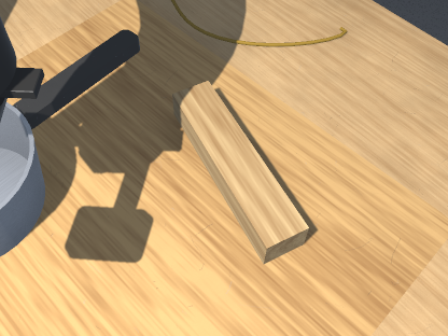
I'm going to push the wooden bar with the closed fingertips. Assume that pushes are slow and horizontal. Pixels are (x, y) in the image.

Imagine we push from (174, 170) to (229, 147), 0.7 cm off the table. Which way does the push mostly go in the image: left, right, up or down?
right

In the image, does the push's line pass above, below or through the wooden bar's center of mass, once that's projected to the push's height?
Above it

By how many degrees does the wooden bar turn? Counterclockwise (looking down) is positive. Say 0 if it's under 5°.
-28
